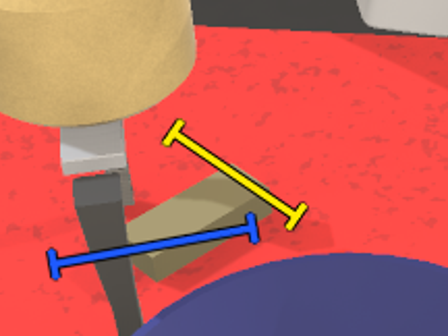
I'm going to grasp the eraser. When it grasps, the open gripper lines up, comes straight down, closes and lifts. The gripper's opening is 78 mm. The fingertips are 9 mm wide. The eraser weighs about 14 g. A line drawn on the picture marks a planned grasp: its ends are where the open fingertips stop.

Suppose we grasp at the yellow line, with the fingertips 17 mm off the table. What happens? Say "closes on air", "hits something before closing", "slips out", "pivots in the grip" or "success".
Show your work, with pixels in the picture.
Open fingertips: (173, 132) and (296, 216)
Way in: clear.
Between the pads: nothing. They close 4 mm short of it.
Answer: closes on air
